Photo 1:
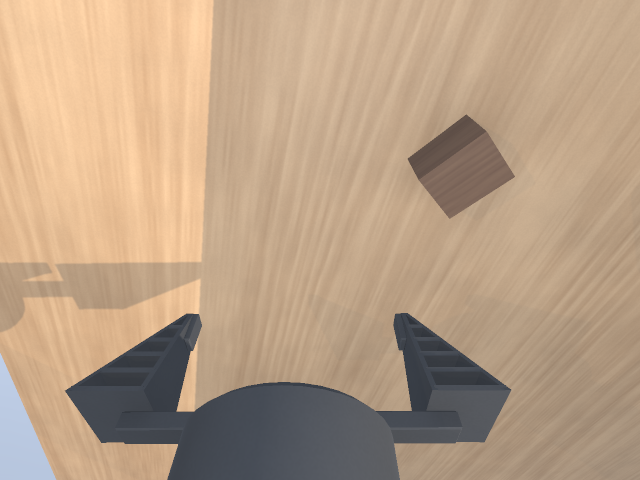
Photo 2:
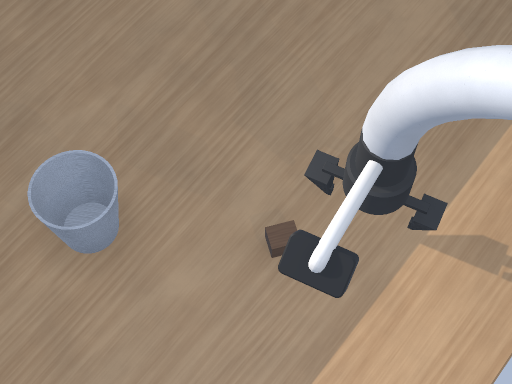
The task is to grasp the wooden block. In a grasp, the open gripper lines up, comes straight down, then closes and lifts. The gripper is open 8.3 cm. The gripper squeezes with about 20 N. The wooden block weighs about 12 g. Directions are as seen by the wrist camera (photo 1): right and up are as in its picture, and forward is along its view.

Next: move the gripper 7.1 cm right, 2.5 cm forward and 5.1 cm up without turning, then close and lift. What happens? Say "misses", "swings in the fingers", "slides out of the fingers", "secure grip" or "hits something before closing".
slides out of the fingers

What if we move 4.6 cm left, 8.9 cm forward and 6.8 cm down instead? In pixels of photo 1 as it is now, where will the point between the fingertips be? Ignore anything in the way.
(237, 390)

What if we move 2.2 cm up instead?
(297, 266)

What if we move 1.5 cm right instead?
(332, 319)

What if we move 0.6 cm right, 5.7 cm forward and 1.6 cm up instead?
(314, 271)

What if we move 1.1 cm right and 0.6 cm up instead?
(322, 305)

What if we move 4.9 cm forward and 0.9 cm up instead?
(302, 283)

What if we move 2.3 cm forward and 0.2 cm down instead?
(300, 313)

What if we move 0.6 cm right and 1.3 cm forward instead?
(312, 313)
